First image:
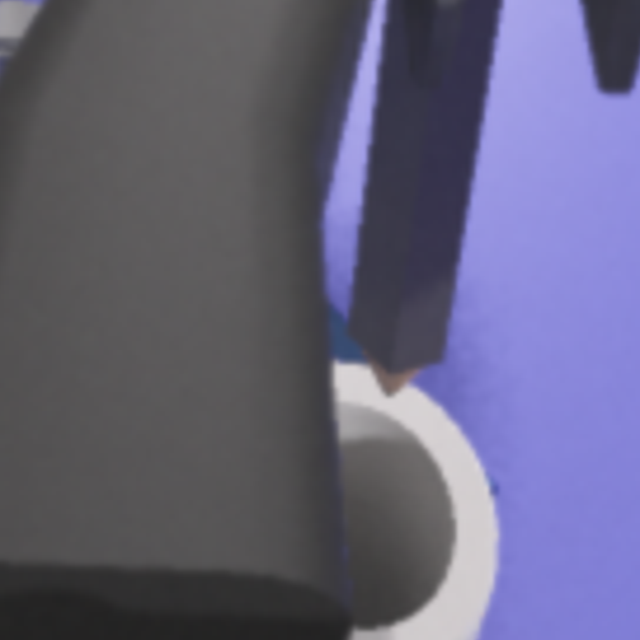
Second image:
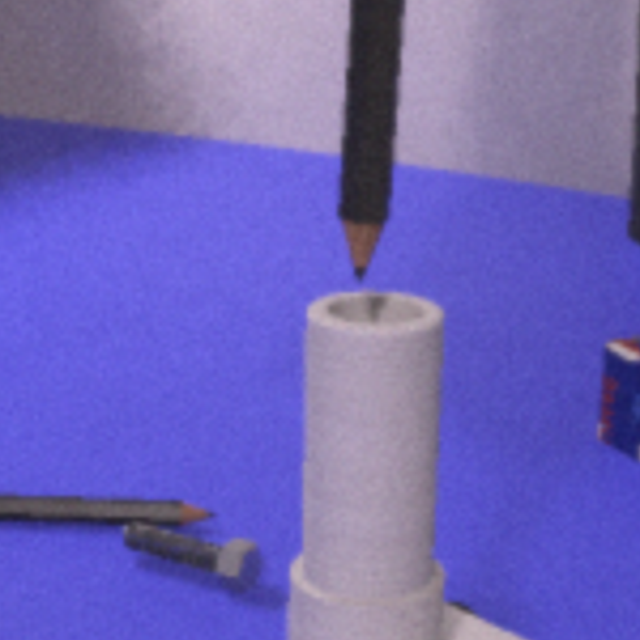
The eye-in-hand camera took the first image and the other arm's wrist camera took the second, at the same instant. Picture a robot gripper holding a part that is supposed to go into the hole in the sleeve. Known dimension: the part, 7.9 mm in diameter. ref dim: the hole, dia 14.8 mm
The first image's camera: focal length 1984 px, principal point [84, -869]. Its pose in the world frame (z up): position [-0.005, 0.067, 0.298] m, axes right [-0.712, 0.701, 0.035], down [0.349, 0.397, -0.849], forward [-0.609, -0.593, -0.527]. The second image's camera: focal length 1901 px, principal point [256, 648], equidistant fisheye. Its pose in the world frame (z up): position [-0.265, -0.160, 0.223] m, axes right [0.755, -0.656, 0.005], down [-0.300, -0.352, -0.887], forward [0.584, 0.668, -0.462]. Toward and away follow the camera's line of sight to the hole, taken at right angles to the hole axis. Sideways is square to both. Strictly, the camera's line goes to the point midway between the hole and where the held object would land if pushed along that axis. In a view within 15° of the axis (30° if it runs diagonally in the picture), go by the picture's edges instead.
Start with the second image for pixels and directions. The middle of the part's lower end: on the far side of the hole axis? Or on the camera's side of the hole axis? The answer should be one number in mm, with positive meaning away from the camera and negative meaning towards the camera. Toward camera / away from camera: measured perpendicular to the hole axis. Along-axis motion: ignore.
-5.2
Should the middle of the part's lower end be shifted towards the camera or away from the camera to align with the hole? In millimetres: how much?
Away, 5.2 mm
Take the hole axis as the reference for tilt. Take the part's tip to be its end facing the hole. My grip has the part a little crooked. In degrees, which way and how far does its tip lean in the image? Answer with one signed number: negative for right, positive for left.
2°
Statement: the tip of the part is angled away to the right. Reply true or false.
false
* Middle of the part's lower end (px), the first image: [388, 392]
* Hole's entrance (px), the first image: [353, 511]
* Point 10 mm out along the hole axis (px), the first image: [368, 442]
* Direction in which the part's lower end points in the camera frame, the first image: [0.01, 0.86, 0.52]
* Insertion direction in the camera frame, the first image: [-0.03, 0.85, 0.53]
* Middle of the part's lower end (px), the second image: [359, 281]
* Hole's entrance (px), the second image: [375, 310]
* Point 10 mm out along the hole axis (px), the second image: [377, 246]
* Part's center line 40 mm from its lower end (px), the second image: [377, 14]
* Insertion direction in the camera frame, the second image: [-0.01, 0.89, 0.46]
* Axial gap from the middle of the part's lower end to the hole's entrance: 6.1 mm
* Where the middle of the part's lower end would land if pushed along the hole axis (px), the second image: [358, 320]
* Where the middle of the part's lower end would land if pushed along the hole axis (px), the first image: [379, 433]
